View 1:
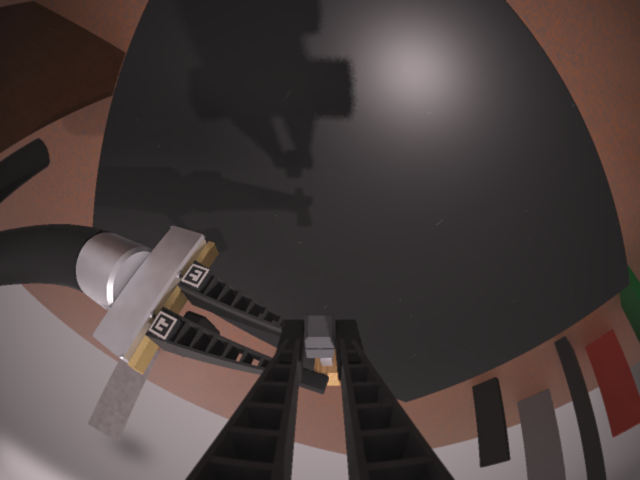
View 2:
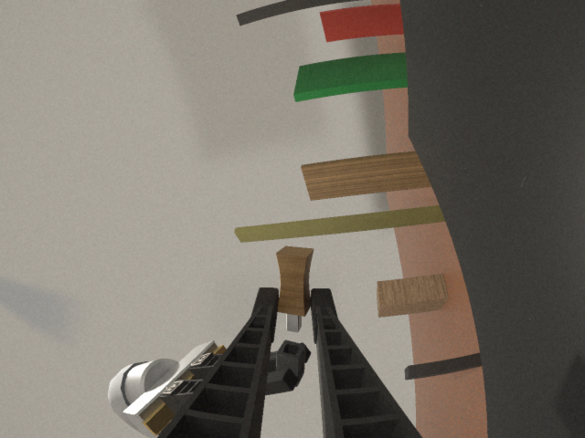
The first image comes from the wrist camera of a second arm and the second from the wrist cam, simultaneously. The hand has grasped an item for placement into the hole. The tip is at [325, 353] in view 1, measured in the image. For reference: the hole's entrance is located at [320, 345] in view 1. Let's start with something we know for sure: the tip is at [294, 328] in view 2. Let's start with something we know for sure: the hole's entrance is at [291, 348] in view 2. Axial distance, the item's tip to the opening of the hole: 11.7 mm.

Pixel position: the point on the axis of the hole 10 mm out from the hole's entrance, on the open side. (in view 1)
[320, 352]

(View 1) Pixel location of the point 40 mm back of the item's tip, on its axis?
[329, 374]

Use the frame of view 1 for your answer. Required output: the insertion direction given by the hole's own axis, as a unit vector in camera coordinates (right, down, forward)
[0.00, -0.65, -0.76]

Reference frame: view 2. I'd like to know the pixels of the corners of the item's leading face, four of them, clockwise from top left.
[290, 324], [301, 326], [298, 332], [286, 330]

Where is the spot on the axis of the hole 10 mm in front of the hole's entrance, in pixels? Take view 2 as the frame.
[292, 334]

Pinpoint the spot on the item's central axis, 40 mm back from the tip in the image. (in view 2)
[295, 252]

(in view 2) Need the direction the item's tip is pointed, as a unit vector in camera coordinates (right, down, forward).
[-0.01, 0.99, 0.16]

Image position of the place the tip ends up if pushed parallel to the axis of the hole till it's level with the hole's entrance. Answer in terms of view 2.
[293, 345]

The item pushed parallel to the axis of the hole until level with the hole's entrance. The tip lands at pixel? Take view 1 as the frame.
[326, 345]

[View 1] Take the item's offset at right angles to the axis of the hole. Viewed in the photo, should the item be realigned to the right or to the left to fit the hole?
Left

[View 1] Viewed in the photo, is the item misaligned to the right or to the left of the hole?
Right

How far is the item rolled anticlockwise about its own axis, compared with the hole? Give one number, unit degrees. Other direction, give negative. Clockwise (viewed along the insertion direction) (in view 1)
2.6

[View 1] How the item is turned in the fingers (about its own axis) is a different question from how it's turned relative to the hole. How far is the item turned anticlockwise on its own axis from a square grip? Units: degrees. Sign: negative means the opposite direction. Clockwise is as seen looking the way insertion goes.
-16.6

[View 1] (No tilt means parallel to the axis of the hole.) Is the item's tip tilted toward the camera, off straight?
No.

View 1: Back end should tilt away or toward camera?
away

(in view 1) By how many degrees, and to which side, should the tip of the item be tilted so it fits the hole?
4.8° to the right

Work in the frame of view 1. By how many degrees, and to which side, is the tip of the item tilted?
4.8° to the left
